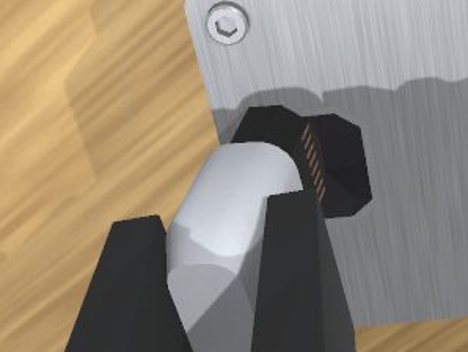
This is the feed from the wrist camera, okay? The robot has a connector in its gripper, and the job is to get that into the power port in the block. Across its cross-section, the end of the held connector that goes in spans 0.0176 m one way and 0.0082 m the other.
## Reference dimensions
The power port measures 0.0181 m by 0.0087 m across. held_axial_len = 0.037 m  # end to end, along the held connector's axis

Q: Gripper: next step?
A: Swing the connector's tail end 9° right and 3° closer to the camera, pivoting on its tip. Roll it 3° clockwise, as seen from its tail end. Shift the connector 7.1 mm right and 1.7 mm farther from the camera. Then guide it straight in.
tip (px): [290, 157]
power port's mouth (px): [338, 167]
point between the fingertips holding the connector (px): [238, 279]
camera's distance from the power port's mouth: 17.4 cm
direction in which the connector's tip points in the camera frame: [0.18, -0.67, 0.72]
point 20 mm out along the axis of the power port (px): [330, 246]
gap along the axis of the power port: 1.8 mm
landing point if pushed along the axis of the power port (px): [291, 150]
